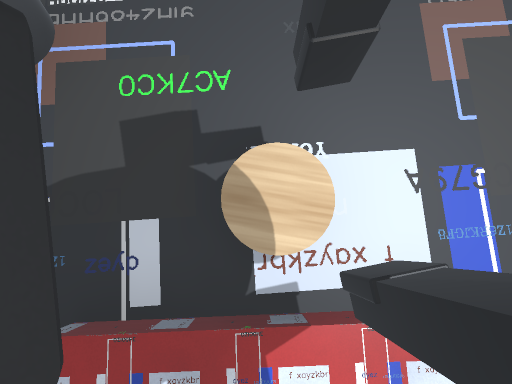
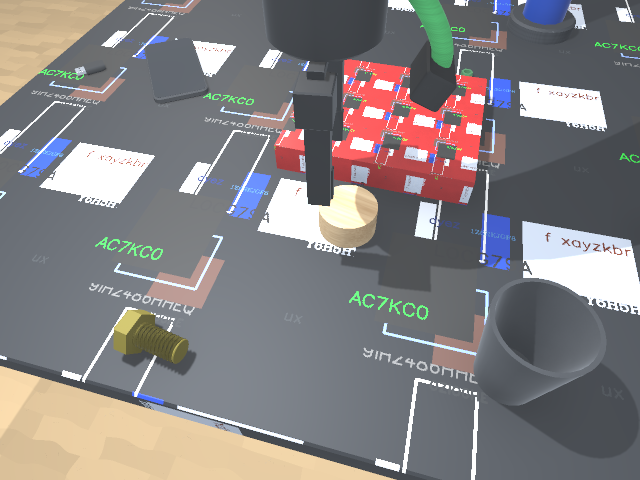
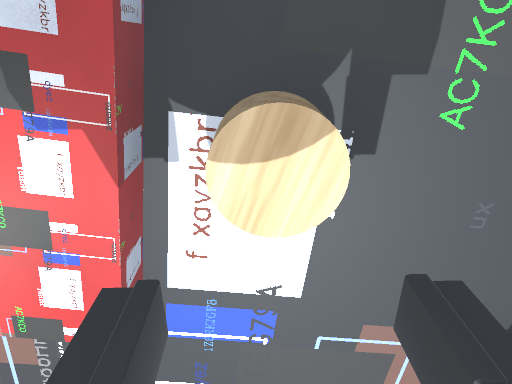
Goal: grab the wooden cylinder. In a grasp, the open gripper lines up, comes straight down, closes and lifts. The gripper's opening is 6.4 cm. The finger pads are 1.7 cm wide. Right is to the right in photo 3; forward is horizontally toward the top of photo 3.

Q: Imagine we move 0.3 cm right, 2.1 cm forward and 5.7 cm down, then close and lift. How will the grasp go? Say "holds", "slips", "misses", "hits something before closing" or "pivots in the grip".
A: holds
